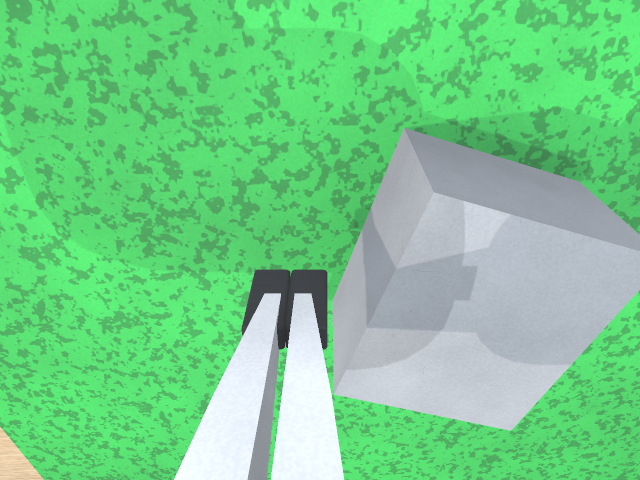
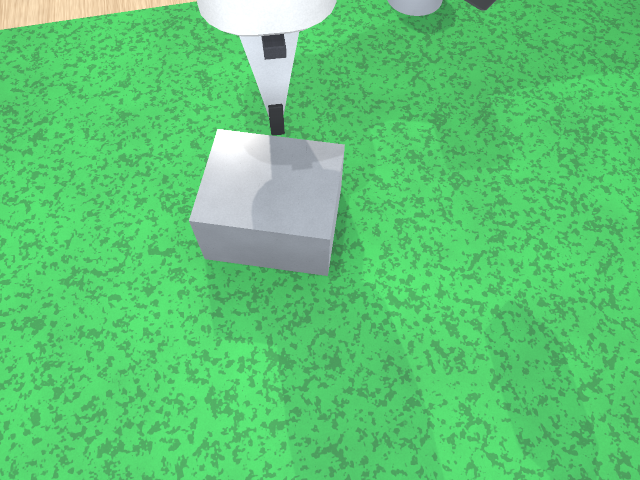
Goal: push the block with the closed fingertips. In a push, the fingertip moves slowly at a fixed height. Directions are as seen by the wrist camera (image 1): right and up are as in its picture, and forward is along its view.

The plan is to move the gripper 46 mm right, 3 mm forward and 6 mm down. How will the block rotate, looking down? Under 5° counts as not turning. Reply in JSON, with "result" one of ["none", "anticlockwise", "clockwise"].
{"result": "none"}

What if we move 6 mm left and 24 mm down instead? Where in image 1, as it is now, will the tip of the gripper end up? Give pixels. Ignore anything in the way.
[271, 362]
